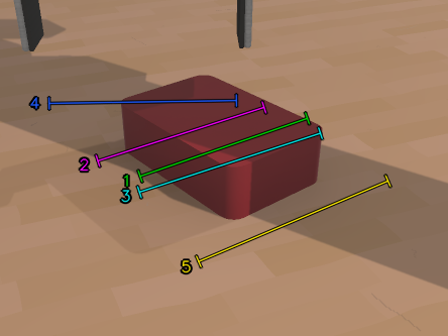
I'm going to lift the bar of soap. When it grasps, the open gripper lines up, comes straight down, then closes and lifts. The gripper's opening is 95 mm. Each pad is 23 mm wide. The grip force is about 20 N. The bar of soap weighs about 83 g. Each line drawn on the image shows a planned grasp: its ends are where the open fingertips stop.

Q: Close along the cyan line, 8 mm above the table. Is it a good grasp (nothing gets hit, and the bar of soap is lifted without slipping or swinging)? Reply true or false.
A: true
